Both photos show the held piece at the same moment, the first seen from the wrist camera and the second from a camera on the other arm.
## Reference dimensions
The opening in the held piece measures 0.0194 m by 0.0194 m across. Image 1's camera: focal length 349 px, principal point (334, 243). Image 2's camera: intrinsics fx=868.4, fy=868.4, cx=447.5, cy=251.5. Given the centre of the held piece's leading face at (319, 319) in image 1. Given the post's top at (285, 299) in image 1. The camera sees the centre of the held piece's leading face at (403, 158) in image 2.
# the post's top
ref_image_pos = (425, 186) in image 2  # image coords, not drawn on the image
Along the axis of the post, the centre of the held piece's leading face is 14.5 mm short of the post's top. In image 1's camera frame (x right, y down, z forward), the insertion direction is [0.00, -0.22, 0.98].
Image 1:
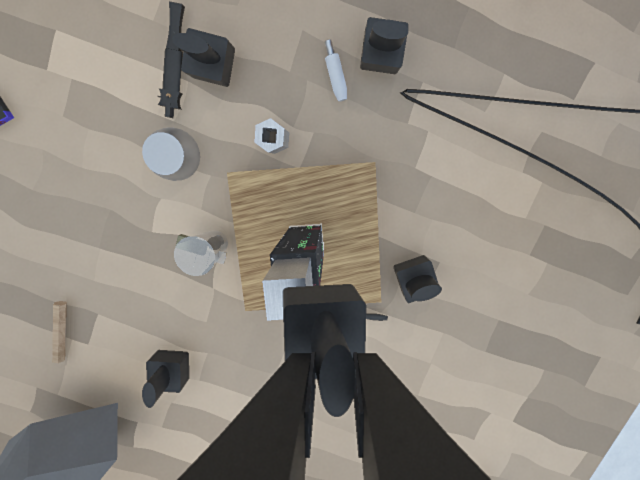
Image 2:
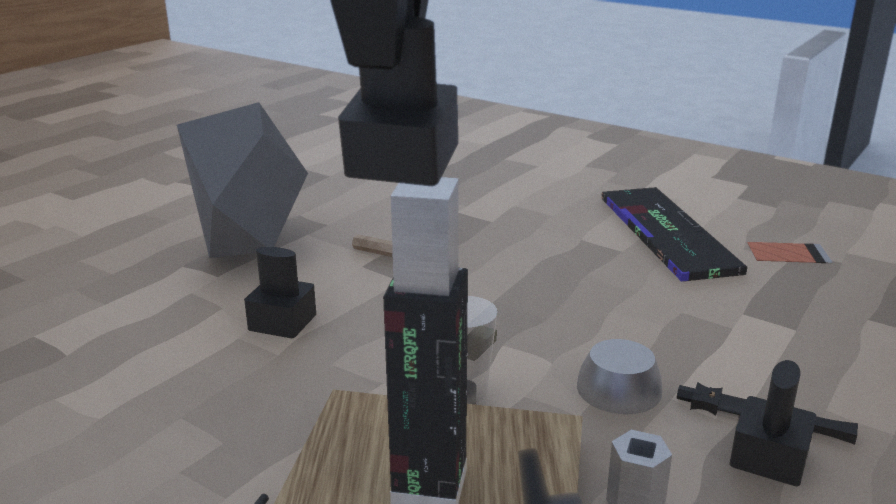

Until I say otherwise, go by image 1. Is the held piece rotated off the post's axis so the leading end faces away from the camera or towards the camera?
Away

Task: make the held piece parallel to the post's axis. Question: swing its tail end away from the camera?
Yes

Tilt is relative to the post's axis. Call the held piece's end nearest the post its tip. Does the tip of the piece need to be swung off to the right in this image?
Yes.

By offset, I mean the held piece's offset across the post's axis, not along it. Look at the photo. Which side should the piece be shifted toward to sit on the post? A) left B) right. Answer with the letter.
A

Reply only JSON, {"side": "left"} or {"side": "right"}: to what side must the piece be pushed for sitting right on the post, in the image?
{"side": "left"}

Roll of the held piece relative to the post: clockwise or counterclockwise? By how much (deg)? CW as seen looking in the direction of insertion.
Clockwise, 4°

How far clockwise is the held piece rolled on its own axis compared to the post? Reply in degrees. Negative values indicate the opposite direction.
4
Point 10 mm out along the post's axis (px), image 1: (282, 308)
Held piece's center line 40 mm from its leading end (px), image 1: (336, 377)
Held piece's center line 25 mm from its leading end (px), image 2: (397, 80)
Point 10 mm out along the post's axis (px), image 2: (425, 157)
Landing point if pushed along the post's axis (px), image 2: (404, 203)
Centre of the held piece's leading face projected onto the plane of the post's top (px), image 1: (320, 304)
